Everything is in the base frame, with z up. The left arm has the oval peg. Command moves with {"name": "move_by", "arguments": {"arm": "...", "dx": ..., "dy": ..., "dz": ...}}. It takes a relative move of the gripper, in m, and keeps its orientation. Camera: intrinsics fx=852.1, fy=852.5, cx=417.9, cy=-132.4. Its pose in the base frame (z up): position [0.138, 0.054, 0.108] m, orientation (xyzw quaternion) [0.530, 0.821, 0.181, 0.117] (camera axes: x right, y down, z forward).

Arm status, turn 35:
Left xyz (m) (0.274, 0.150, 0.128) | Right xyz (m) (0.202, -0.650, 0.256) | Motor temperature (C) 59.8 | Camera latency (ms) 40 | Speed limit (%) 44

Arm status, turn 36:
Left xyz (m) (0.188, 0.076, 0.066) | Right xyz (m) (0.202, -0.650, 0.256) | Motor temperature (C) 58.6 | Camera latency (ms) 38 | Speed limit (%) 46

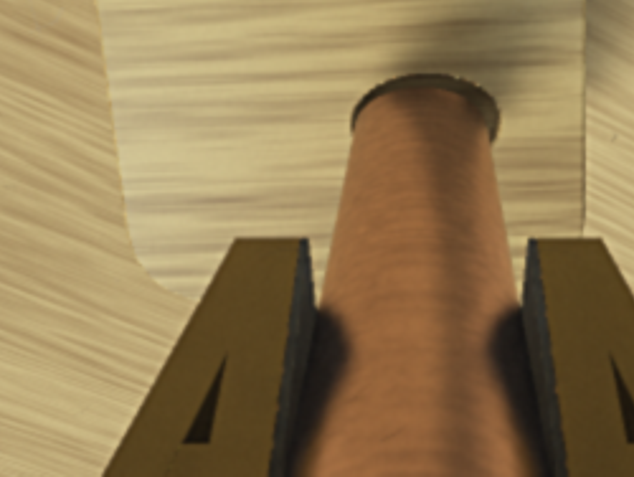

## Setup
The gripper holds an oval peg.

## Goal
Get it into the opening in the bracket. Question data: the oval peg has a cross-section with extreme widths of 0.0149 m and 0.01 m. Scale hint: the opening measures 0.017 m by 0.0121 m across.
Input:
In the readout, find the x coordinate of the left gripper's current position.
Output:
0.188

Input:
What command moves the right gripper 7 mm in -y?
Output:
{"name": "move_by", "arguments": {"arm": "right", "dx": 0.000, "dy": -0.007, "dz": 0.000}}

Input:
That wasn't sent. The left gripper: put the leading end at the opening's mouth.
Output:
{"name": "move_by", "arguments": {"arm": "left", "dx": 0.000, "dy": 0.001, "dz": -0.001}}
